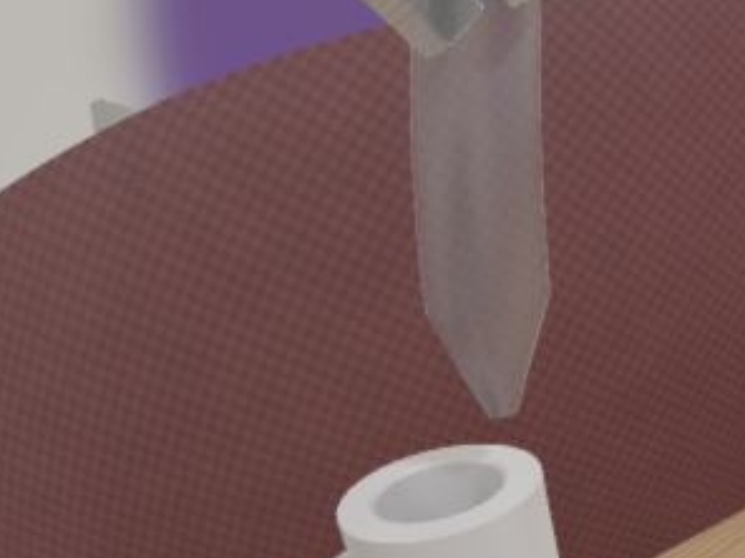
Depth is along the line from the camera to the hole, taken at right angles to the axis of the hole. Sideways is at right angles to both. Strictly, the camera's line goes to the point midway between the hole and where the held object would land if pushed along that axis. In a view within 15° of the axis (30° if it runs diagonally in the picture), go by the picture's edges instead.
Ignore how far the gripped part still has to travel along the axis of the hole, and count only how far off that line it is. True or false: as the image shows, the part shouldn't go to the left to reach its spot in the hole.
False
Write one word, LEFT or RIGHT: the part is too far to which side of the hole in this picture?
RIGHT
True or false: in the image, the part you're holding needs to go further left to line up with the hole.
True
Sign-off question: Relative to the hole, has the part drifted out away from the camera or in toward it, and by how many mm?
Out away from the camera, 3.6 mm
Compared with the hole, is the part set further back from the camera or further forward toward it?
Further back
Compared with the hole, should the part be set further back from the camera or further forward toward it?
Further forward
